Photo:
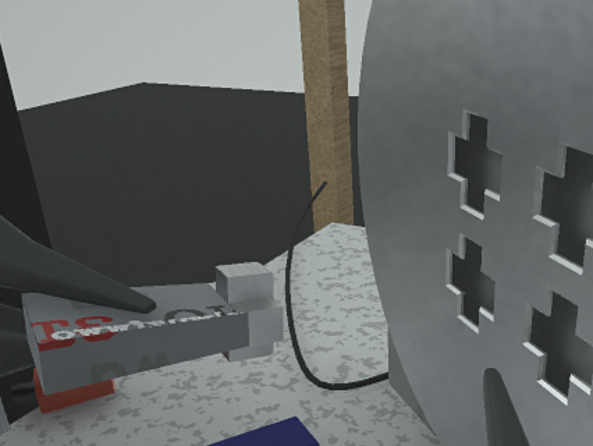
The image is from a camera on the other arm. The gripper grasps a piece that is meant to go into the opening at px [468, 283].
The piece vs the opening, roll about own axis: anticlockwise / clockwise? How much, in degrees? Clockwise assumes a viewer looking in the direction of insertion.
anticlockwise, 2°
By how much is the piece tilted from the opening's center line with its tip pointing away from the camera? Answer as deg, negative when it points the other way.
+8
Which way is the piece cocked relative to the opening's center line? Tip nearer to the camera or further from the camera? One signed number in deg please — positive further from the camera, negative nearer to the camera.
+8
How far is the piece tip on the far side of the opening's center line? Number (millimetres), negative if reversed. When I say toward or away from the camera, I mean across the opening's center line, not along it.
+17.1
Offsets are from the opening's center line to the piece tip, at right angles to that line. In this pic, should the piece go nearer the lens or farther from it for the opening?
Nearer
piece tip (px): (267, 308)
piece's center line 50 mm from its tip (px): (81, 334)
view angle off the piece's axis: 70°
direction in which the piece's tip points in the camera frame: [0.87, -0.14, 0.48]
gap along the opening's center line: 56.1 mm
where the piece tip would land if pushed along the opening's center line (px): (439, 271)
